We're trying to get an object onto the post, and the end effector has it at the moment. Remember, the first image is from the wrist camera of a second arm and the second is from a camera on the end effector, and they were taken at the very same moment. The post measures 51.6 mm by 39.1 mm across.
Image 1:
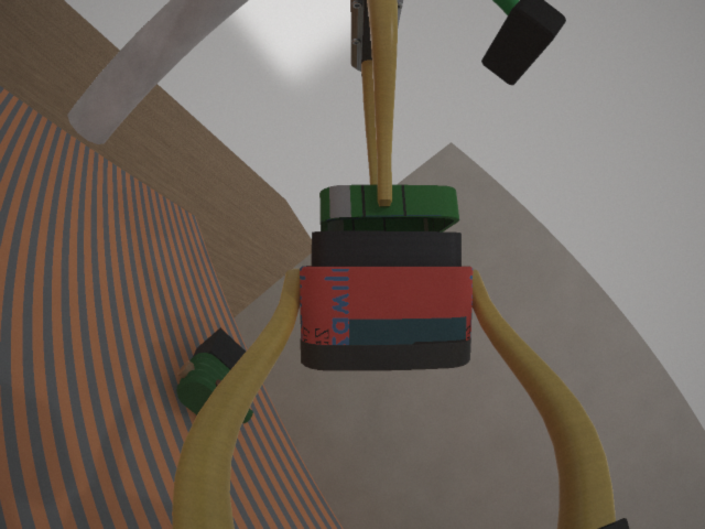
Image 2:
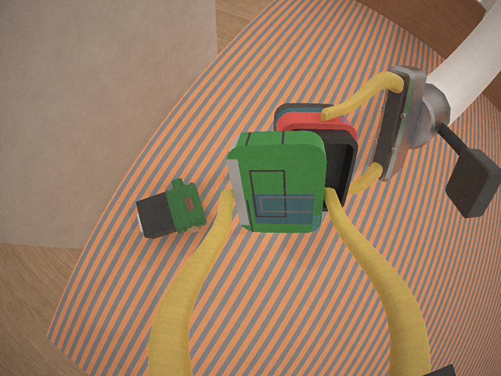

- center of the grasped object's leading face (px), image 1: [386, 230]
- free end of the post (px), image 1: [383, 235]
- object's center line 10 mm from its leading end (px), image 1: [384, 208]
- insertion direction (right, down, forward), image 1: [0.00, 1.00, 0.01]
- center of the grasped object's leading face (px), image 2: [279, 179]
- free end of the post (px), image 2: [319, 178]
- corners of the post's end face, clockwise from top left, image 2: [288, 138], [360, 139], [342, 210], [283, 212]
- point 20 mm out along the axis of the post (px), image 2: [328, 201]
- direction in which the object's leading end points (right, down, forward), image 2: [0.14, -0.64, 0.75]
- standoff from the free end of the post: 4 mm
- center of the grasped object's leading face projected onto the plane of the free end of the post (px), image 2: [278, 174]
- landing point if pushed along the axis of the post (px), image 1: [386, 239]

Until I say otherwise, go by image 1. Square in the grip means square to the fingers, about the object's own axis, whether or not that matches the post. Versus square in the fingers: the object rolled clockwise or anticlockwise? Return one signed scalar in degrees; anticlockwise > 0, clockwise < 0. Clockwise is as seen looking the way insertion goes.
5.3

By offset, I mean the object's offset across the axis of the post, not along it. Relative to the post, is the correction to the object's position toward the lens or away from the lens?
Toward the lens

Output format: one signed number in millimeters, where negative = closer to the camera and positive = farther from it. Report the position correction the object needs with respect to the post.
-24

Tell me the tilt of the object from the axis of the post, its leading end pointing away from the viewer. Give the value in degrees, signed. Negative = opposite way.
-7.6

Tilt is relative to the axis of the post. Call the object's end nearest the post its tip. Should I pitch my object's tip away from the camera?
Yes.

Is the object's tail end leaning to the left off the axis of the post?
yes

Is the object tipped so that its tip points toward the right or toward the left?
Its tip points toward the right.

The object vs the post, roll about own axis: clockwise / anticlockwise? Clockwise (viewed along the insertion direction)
anticlockwise

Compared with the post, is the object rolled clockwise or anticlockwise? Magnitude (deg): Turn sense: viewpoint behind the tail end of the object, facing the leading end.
anticlockwise, 5.1°

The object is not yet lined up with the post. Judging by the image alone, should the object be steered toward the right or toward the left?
Toward the left

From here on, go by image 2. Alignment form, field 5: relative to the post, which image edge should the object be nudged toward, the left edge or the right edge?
Right edge

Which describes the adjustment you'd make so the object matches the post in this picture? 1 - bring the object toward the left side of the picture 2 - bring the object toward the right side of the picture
2

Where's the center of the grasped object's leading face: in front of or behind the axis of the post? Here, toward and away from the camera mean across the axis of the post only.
in front

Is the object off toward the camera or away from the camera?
toward the camera
